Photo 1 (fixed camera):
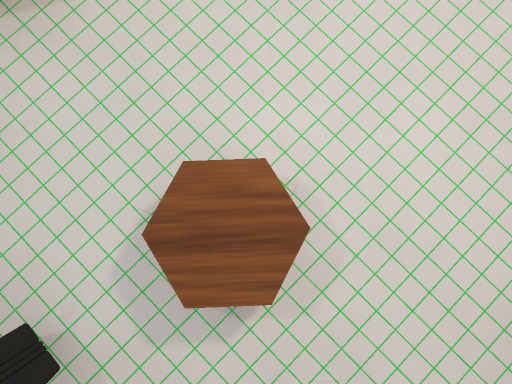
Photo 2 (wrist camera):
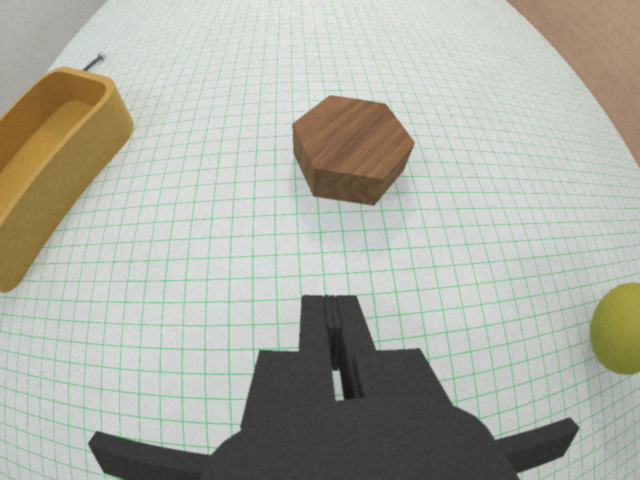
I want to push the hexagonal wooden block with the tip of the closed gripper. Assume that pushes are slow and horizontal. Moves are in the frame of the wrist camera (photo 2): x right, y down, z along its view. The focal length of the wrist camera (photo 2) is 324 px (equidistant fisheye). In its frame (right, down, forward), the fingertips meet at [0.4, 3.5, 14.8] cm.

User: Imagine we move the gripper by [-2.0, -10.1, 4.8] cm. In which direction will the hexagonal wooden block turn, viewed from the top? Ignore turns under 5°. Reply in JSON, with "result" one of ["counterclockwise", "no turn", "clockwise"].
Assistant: {"result": "clockwise"}

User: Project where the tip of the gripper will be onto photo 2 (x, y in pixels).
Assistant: [293, 135]

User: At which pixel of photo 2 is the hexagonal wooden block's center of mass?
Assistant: [351, 147]

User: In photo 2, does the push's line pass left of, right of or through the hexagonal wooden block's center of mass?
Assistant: Left of it

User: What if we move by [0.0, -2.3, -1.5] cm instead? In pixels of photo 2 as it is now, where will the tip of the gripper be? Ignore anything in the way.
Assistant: [329, 269]
